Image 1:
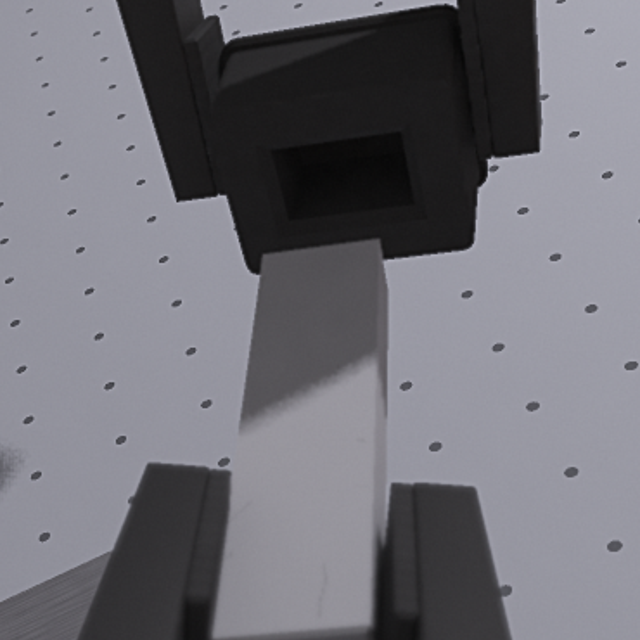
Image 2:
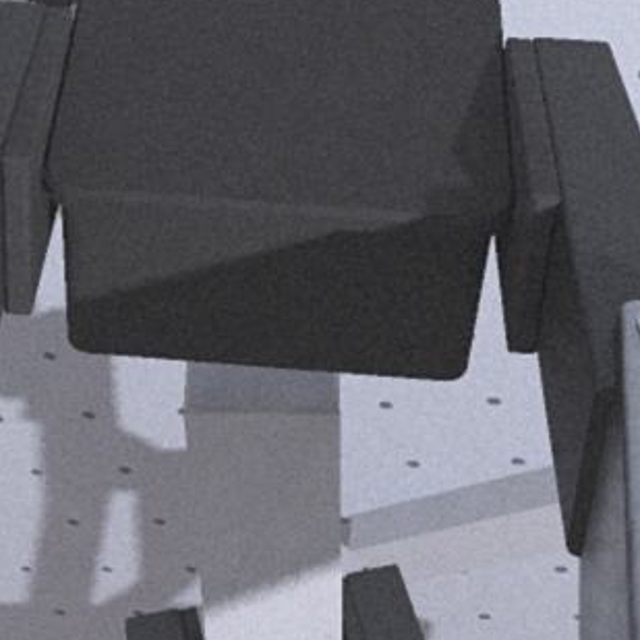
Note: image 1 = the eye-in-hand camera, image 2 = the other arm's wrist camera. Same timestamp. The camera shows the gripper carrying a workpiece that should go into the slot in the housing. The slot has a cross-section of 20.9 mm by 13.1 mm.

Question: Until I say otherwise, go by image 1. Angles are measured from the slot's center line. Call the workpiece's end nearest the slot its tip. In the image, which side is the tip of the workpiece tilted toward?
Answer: Left
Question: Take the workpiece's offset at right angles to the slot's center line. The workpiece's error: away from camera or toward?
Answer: Away from the camera.
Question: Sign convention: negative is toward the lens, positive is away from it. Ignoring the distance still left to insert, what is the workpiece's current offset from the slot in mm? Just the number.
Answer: 1.7
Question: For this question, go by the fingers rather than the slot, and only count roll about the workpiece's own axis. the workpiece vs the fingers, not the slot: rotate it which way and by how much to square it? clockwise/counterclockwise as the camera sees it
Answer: clockwise, 13.5°
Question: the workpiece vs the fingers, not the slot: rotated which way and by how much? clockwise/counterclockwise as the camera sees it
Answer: counterclockwise, 13.5°
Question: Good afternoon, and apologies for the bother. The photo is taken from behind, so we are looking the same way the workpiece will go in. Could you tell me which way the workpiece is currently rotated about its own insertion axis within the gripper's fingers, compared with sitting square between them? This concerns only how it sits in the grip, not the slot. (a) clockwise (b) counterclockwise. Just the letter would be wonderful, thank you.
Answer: b
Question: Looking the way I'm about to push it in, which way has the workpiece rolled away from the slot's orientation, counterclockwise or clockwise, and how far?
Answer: Clockwise, 1.9°.
